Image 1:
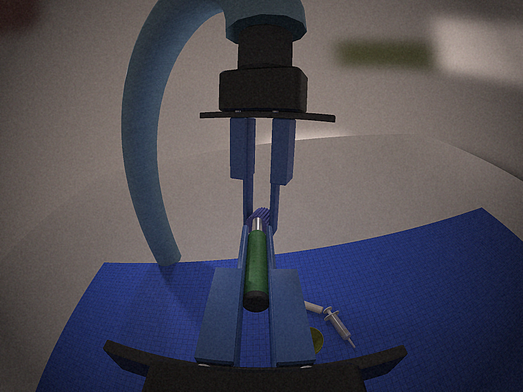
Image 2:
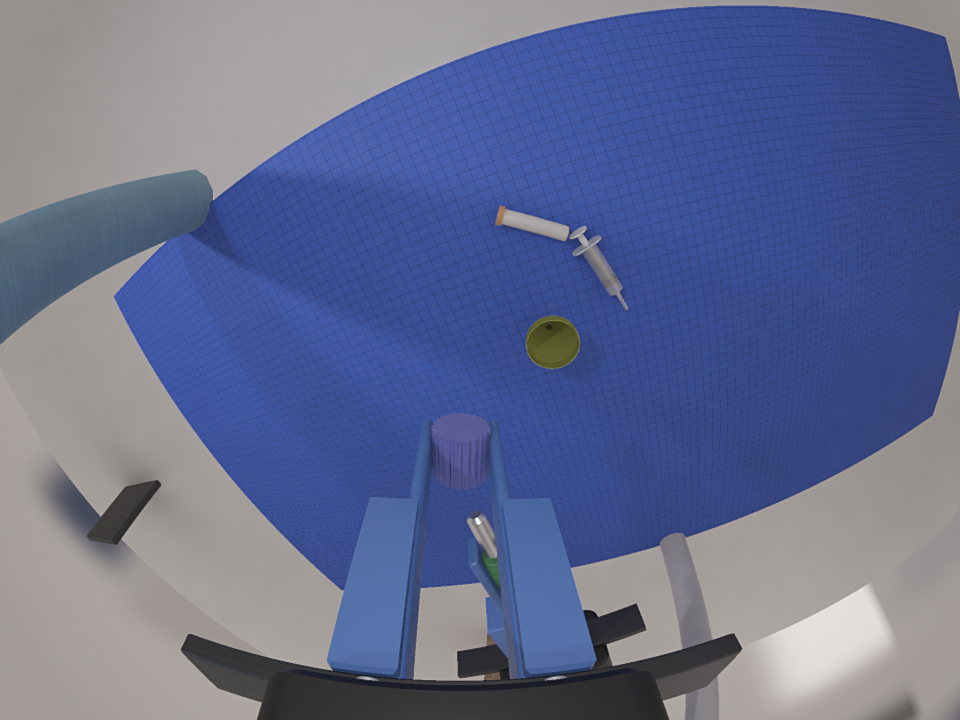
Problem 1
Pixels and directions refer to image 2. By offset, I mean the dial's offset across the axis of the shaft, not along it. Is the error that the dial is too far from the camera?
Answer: Yes
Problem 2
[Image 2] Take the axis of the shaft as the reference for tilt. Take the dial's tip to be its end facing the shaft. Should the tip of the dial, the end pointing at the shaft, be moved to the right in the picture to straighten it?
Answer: Yes
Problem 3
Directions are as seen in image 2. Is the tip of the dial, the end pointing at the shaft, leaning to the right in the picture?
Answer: No
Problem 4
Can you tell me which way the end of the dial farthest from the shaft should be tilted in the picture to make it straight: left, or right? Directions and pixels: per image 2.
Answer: Left
